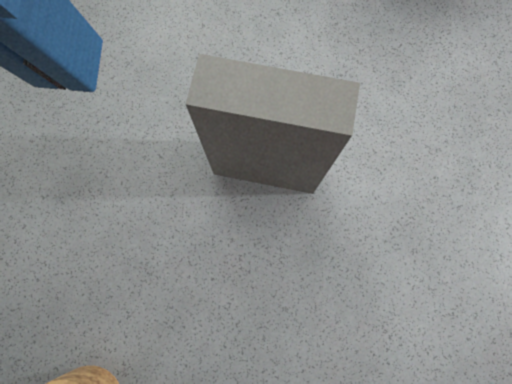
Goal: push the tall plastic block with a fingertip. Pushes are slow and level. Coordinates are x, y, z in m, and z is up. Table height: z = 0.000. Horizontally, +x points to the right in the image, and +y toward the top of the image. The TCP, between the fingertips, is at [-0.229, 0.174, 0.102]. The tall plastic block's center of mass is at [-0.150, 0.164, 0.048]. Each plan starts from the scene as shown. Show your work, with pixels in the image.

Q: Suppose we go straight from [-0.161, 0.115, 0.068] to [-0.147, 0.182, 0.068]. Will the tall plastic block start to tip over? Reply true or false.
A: Center of mass: [269, 139]
Path: [247, 228] to [276, 90]
The push is 0.068 m up, and the edge of the base is 0.011 m past the center of mass.
Tipping takes table friction over about 0.2, and most tables have more.
Answer: true

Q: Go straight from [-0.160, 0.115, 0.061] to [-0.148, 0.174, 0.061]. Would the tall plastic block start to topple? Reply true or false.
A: Center of mass: [269, 139]
Path: [250, 229] to [274, 111]
The push is 0.061 m up, and the edge of the base is 0.011 m past the center of mass.
Tipping takes table friction over about 0.2, and most tables have more.
Answer: true

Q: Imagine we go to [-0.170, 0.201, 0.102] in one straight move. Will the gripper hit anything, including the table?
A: Path of the gripper's tip: [67, 62] to [223, 2]
Height above the table: 0.102 m to 0.102 m
Nothing is in the way.
Answer: No
